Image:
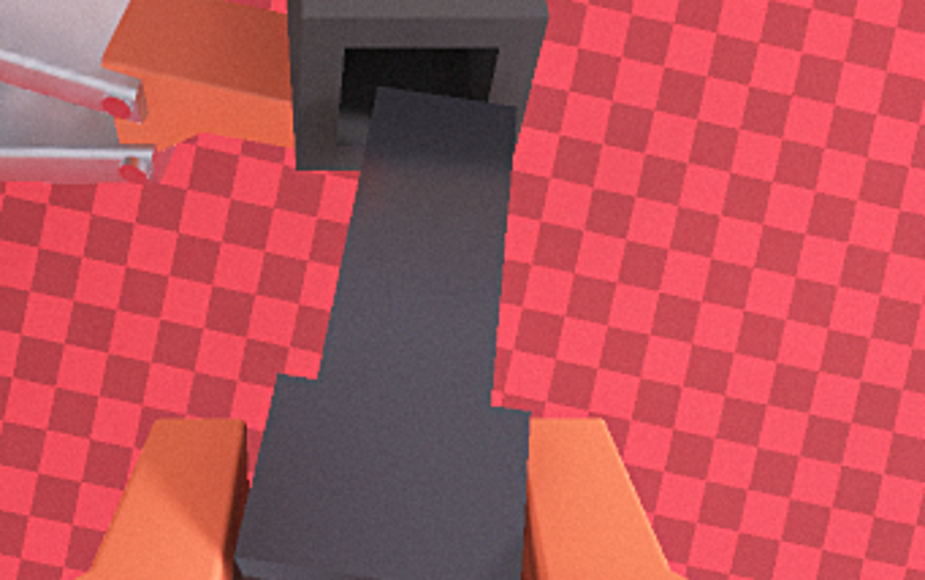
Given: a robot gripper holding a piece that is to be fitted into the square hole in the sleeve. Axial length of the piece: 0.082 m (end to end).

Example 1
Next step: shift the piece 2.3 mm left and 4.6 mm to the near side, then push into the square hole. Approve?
Not yet. Swing the piece's rear end 8.4 degrees right and 19.3 degrees to the far side, pivoting on its tip. Then make that move, and push it straight in.
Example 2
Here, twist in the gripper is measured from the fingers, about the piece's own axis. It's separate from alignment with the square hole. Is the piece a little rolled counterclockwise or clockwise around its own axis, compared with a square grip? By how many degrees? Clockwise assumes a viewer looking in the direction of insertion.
5.9 degrees clockwise
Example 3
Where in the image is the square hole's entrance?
(414, 98)
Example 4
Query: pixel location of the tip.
(438, 155)
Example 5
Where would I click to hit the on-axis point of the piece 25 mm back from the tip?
(420, 277)
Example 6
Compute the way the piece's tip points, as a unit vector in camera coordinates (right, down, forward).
[0.11, -0.71, 0.70]
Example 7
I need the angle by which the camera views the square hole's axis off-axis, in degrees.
50.6
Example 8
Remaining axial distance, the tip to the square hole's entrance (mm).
5.7 mm
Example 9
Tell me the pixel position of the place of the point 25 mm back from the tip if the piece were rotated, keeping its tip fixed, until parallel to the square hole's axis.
(456, 323)
